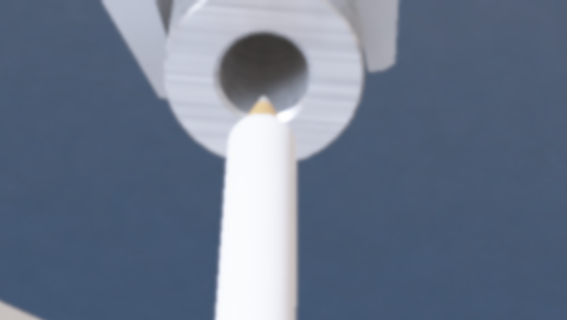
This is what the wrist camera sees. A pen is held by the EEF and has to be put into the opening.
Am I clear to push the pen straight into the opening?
Yes. It's lined up and straight, so guide it straight in.
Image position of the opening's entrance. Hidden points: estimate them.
[264, 78]
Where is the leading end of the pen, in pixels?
[264, 99]
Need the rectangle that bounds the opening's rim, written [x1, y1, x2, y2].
[218, 35, 309, 119]
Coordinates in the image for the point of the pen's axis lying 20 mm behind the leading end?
[261, 181]
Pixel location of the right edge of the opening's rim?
[309, 80]
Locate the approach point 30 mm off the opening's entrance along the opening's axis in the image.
[259, 200]
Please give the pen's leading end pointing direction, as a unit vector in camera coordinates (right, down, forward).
[0.01, -0.68, 0.74]
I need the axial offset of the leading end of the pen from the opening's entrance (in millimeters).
6
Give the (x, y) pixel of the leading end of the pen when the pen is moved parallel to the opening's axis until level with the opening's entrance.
[265, 75]
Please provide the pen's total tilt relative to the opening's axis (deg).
0.1
